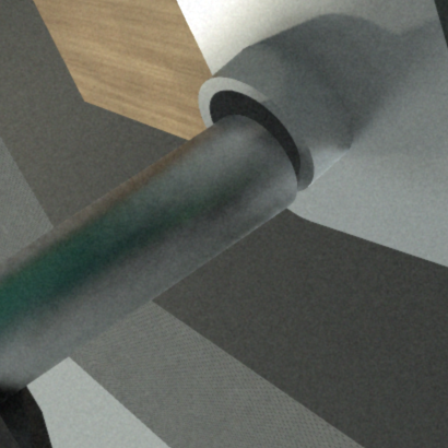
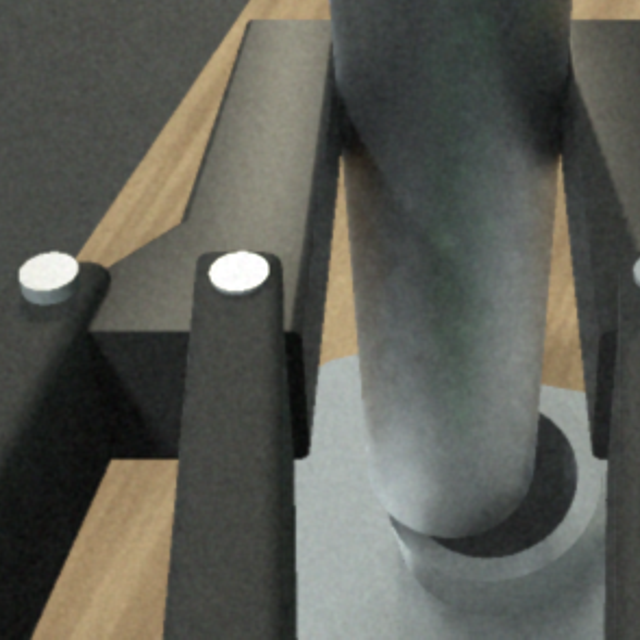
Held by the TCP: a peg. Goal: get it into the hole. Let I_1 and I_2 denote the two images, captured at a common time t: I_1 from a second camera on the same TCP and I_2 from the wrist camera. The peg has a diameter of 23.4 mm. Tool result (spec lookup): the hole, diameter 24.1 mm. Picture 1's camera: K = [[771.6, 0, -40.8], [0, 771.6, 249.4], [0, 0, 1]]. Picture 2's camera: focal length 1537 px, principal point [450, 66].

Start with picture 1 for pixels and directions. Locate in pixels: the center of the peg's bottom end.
[255, 162]

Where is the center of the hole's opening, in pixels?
[253, 136]

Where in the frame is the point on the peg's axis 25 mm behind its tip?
[162, 223]

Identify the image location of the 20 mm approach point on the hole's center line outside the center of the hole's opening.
[184, 196]

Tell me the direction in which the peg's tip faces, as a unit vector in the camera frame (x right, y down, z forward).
[0.83, -0.53, 0.15]

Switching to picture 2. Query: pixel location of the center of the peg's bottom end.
[450, 459]

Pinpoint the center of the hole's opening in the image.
[491, 476]

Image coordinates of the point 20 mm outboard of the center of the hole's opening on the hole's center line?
[473, 402]

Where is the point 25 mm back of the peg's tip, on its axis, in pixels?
[450, 364]

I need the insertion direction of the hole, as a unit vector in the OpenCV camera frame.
[0.14, 0.68, 0.72]

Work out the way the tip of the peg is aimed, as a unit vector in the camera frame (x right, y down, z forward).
[0.00, 0.68, 0.74]

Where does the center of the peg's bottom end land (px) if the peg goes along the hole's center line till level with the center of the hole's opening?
[452, 465]

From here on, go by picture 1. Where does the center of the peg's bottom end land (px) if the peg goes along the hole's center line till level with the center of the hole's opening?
[261, 157]

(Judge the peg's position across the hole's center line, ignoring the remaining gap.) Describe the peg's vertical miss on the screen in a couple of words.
Too far down

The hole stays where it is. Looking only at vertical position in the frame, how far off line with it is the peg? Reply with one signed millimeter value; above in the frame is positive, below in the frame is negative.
-4 mm

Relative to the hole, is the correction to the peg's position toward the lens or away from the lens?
Toward the lens

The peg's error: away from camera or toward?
Away from the camera.

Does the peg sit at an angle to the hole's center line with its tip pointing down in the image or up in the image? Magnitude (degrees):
7 degrees down

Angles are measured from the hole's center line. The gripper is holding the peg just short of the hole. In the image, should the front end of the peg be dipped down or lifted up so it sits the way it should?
up

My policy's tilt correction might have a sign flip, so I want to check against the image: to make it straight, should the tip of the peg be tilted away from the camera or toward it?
The tip should be tilted toward the camera.

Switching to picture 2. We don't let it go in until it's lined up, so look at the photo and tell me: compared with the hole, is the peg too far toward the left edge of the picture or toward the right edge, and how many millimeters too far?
Toward the left edge, 5 mm

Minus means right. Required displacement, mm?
-5 mm

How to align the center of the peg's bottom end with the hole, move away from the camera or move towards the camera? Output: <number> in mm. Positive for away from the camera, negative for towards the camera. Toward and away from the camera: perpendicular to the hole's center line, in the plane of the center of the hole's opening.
-3

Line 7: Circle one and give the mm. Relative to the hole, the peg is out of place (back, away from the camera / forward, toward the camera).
Back, away from the camera, 3 mm
